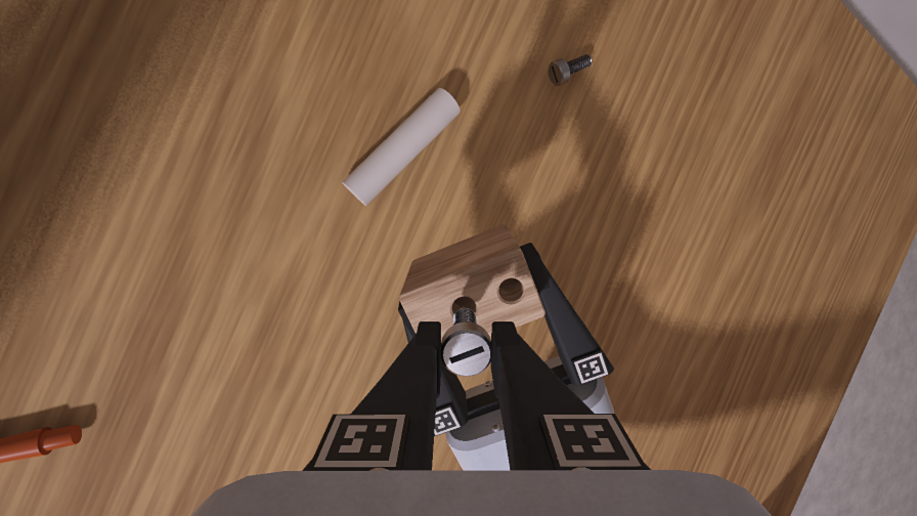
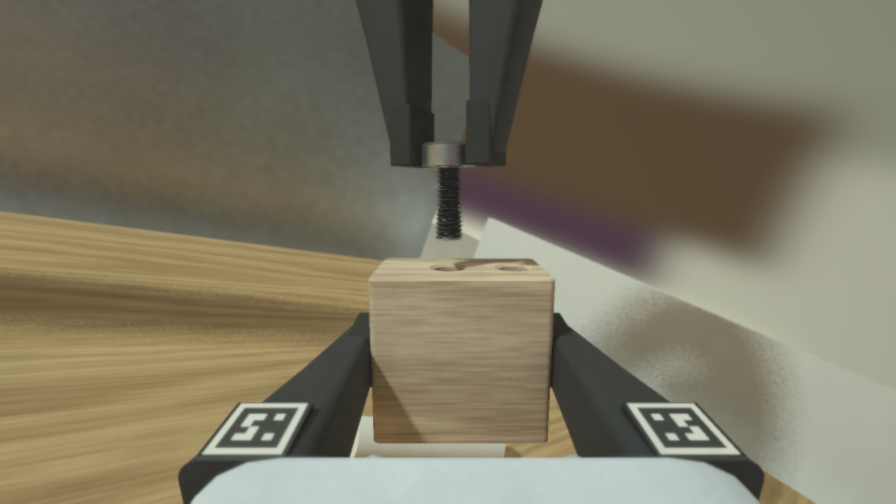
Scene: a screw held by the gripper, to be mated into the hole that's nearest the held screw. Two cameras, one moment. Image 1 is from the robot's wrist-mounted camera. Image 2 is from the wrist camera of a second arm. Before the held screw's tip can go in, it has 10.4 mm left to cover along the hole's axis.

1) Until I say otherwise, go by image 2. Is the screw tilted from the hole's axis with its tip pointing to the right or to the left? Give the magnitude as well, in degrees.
0°
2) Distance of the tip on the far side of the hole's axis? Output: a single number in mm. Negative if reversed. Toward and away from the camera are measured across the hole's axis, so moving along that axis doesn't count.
0
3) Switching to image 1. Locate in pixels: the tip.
(464, 317)
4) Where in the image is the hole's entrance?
(464, 308)
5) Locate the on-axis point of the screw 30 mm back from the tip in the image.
(466, 350)
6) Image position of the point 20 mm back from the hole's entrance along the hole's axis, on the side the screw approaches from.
(465, 327)
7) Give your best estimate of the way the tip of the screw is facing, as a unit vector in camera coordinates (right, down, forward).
[-0.01, -0.27, 0.96]
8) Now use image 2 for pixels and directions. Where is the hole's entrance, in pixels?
(448, 267)
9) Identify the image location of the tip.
(449, 238)
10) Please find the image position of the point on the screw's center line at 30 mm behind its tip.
(449, 152)
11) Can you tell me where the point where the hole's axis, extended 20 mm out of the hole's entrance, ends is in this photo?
(448, 211)
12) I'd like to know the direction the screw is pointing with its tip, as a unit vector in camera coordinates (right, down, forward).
[0.00, 0.99, 0.17]
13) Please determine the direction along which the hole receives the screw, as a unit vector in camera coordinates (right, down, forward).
[0.00, 0.99, 0.17]
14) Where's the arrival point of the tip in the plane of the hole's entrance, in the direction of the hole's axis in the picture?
(448, 267)
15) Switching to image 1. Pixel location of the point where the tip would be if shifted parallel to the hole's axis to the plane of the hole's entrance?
(464, 308)
